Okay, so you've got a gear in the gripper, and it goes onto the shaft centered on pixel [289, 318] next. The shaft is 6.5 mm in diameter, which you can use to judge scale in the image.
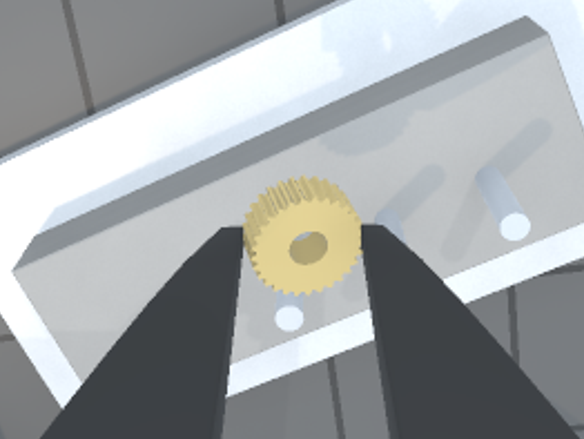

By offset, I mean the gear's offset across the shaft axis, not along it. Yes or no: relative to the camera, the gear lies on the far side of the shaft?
No

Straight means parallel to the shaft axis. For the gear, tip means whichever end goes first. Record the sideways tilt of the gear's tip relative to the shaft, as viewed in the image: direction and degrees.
Left, 15°

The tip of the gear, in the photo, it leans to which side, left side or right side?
left

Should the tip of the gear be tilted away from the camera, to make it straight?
Yes

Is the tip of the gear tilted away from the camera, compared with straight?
No

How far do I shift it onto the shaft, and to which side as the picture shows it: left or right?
1.6 mm to the left

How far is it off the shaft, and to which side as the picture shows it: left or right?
1.6 mm to the right

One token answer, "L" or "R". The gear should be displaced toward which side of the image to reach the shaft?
L
